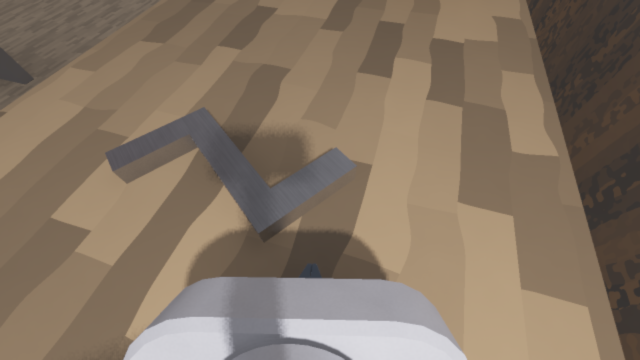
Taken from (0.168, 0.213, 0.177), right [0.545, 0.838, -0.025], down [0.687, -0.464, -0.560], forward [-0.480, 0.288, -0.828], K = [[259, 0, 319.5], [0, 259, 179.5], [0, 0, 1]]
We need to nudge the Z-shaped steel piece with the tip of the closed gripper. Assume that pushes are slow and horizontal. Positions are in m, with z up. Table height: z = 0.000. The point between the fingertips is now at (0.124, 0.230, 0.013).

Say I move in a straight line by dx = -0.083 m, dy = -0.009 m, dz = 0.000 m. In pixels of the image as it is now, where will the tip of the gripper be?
(244, 181)

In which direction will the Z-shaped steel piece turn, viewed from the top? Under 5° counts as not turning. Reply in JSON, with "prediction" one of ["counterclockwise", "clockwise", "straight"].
{"prediction": "straight"}
